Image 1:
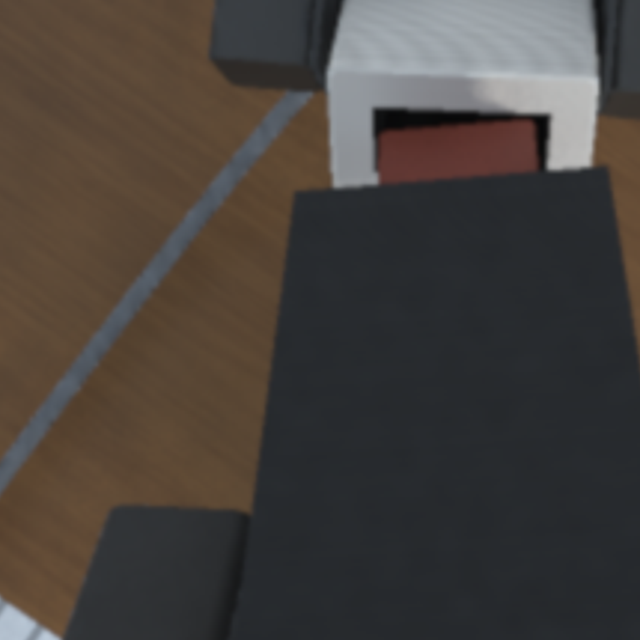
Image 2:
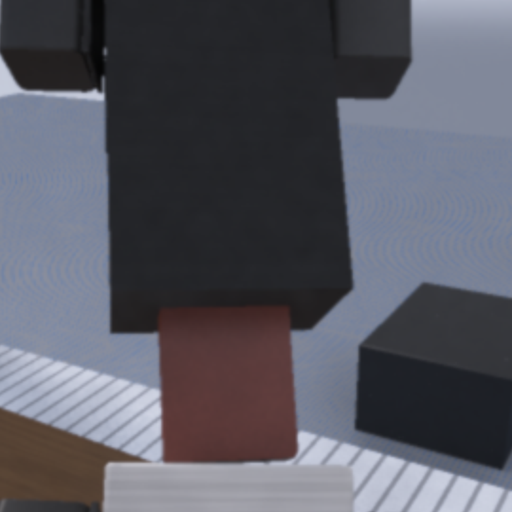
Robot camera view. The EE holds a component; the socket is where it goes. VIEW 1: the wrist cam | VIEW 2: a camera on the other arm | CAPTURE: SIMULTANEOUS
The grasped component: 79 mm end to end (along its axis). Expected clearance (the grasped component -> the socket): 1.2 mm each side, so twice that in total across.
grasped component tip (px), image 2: [229, 462]
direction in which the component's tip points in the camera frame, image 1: [-0.01, -0.64, 0.77]
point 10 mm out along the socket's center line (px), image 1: [456, 198]

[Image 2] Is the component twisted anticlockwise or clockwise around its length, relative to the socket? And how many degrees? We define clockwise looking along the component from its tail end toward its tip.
6° anticlockwise

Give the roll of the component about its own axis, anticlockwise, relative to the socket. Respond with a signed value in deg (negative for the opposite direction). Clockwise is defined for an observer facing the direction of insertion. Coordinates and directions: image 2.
6
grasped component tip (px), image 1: [459, 147]
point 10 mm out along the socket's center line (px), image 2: [229, 391]
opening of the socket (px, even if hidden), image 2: [228, 467]

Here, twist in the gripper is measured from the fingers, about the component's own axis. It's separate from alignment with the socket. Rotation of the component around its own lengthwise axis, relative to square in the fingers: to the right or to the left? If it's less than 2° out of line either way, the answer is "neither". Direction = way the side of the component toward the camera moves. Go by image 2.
right
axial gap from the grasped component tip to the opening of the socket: 0.7 mm
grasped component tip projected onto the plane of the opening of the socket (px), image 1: [459, 143]
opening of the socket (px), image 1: [460, 143]
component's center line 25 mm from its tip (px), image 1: [462, 300]
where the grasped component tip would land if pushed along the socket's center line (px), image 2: [229, 467]
